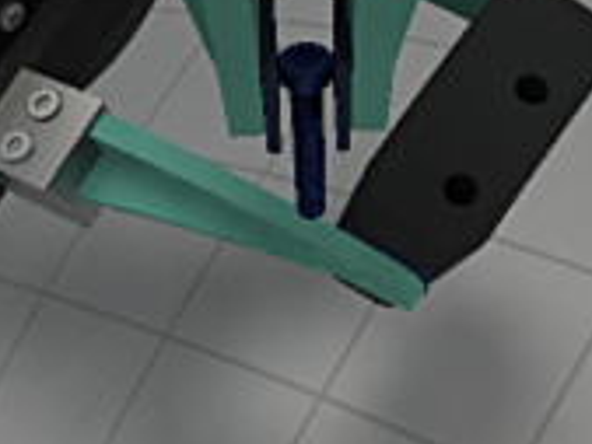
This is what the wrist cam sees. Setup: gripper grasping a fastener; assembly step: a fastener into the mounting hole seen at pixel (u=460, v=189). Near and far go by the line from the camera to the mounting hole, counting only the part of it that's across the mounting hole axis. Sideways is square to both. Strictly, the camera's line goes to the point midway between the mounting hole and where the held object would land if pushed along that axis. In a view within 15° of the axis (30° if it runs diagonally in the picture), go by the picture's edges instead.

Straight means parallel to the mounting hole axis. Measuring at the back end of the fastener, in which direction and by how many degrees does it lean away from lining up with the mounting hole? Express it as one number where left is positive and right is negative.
+16°
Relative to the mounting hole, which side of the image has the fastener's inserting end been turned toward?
Right
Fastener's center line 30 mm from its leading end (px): (305,63)
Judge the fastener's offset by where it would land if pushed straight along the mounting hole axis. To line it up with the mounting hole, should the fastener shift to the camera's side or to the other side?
the other side
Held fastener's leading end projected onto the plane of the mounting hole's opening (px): (310,212)
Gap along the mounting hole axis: 1.8 mm
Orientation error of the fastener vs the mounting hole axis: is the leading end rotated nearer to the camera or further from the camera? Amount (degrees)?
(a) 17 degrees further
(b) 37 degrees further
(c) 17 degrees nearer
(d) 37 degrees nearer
c
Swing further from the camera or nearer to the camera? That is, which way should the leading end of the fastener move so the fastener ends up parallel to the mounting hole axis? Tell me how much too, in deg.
Further, 17 degrees
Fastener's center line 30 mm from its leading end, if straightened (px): (331,151)
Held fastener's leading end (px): (311,209)
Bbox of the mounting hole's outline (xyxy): [442, 172, 478, 206]
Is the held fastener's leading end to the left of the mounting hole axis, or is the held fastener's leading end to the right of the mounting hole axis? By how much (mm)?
Left, 15.3 mm
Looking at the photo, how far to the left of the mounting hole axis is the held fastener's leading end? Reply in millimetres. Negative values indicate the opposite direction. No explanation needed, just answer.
15.3
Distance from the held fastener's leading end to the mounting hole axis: 20.9 mm
